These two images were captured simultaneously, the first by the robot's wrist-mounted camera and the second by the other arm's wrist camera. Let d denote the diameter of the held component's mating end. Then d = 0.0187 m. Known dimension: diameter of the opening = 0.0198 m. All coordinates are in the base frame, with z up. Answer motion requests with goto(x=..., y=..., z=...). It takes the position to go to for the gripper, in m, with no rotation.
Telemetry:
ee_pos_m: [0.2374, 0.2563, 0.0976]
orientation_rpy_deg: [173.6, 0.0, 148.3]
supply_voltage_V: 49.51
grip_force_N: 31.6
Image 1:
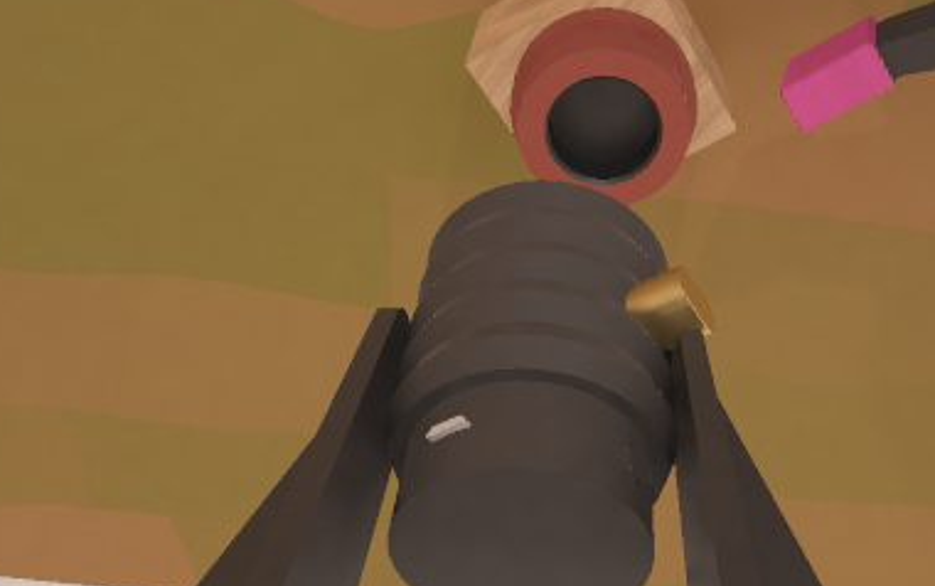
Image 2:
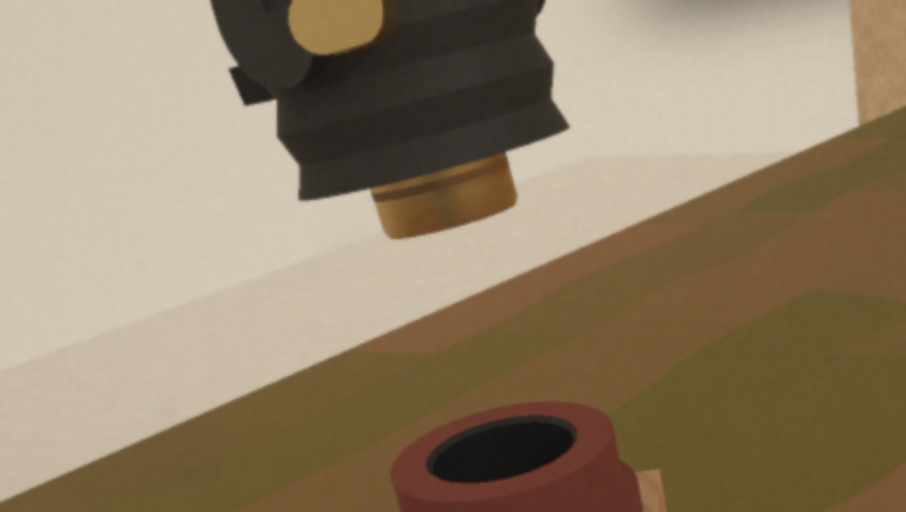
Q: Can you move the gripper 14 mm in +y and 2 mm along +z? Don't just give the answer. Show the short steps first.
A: Now at [0.2374, 0.2563, 0.0976]
Move by [0.0000, 0.0140, 0.0020]
x: 0.2374 + 0.0000 = 0.2374
y: 0.2563 + 0.0140 = 0.2703
z: 0.0976 + 0.0020 = 0.0996
Answer: goto(x=0.2374, y=0.2703, z=0.0996)
